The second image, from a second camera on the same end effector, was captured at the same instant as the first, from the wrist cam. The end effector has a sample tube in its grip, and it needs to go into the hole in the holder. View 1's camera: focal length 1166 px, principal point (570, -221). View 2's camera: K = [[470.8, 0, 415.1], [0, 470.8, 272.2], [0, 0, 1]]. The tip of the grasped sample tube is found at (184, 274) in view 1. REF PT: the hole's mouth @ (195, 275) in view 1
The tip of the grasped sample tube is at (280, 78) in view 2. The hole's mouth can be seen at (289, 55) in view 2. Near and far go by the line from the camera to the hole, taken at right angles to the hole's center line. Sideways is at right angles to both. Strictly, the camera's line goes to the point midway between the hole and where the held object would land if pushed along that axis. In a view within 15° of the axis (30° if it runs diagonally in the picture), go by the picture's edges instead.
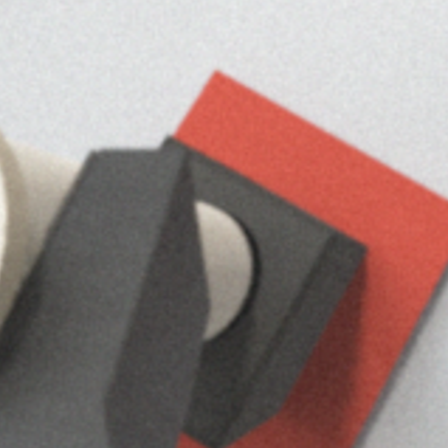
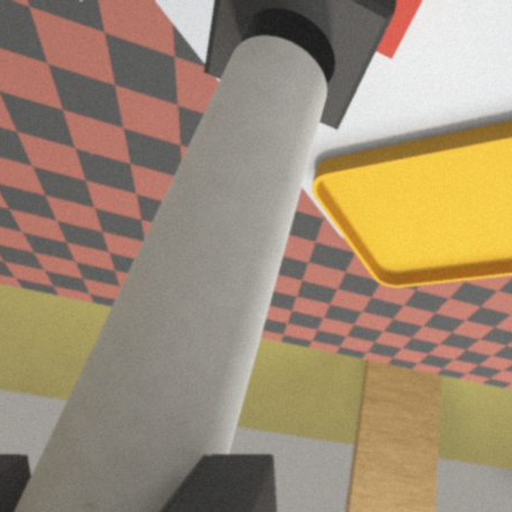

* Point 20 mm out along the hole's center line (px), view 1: (169, 273)
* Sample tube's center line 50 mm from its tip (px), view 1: (100, 269)
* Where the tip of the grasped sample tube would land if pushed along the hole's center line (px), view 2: (289, 55)
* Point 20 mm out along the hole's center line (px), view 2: (269, 108)
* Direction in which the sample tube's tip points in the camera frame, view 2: [0.07, -0.84, 0.54]
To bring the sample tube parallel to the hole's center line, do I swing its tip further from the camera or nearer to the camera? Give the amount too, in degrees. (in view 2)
0°
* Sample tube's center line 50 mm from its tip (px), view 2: (216, 253)
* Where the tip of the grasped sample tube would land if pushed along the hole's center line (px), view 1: (195, 275)
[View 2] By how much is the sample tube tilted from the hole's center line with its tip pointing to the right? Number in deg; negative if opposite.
0
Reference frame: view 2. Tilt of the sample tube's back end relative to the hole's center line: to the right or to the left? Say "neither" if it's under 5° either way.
neither
